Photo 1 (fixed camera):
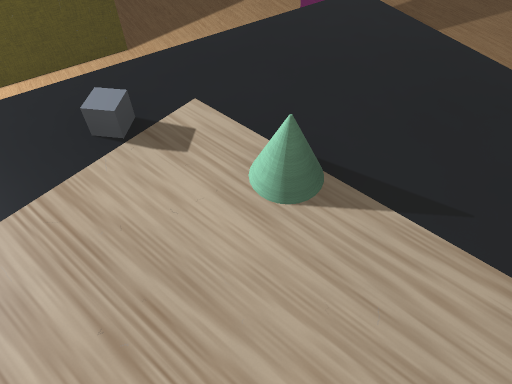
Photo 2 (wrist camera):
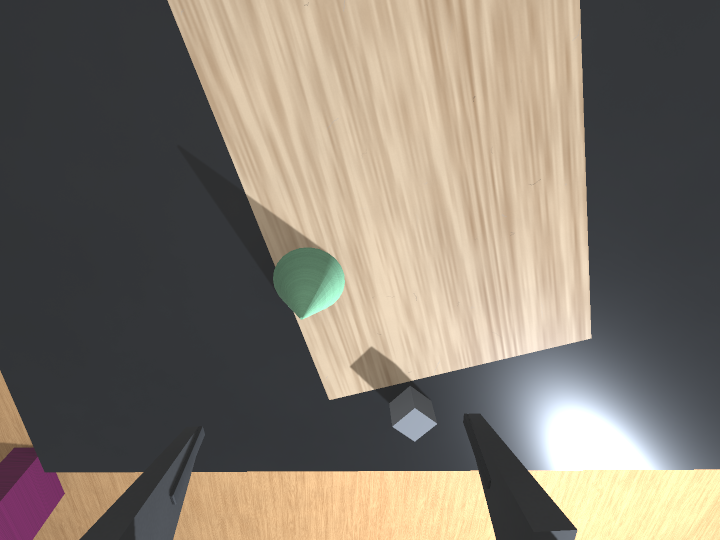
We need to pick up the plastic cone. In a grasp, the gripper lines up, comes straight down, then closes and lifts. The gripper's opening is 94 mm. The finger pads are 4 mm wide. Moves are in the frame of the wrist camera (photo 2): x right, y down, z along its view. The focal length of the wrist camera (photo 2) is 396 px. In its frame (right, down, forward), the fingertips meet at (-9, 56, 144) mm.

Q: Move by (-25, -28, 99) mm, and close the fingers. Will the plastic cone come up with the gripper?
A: No.

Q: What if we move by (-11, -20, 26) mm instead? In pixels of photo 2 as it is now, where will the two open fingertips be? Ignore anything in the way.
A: (201, 359) and (421, 349)

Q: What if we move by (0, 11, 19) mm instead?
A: (222, 436) and (451, 426)

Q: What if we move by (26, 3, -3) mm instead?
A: (273, 443) and (538, 430)

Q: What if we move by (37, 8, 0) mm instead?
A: (306, 452) and (564, 439)

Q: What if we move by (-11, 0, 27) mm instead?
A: (203, 404) and (422, 394)

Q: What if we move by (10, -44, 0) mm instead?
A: (232, 308) and (491, 297)

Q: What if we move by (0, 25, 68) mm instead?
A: (254, 424) and (430, 416)

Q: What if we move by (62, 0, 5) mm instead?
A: (376, 424) and (625, 413)
